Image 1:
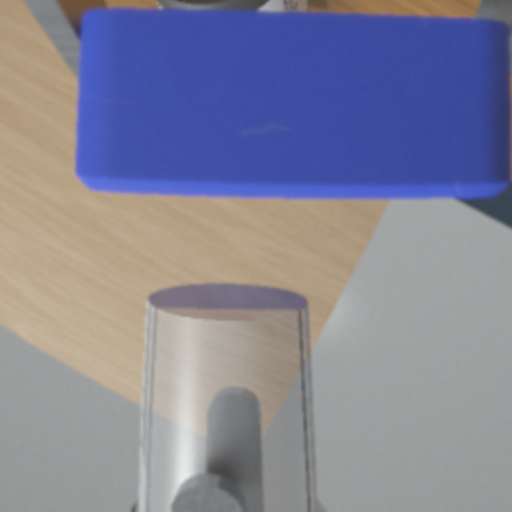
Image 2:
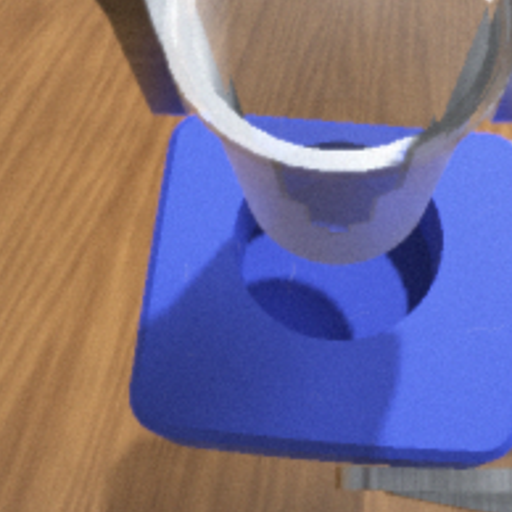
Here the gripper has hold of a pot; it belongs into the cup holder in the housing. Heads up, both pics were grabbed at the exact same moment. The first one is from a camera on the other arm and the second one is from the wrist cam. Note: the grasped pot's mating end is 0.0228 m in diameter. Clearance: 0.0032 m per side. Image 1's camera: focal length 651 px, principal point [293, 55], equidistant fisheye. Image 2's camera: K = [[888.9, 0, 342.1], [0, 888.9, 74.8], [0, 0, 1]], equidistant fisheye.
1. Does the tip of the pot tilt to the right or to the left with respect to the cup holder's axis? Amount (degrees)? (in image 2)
0°
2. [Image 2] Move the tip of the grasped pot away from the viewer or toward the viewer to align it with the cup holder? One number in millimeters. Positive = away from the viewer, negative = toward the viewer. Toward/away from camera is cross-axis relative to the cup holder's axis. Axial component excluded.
-2.5
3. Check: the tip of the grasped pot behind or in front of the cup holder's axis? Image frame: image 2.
Behind
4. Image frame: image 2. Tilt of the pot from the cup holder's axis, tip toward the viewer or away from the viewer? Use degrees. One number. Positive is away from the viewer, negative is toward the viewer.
0
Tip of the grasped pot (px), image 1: [228, 299]
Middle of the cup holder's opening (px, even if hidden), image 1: [247, 183]
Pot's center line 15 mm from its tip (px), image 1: [227, 396]
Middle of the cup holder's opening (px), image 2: [338, 237]
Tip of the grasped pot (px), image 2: [337, 175]
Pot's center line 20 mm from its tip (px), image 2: [339, 101]
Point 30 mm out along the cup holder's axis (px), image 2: [340, 151]
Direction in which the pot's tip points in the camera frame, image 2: [-0.01, 0.48, 0.88]
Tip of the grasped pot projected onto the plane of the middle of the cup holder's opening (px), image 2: [336, 220]
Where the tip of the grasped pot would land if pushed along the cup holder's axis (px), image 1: [229, 182]
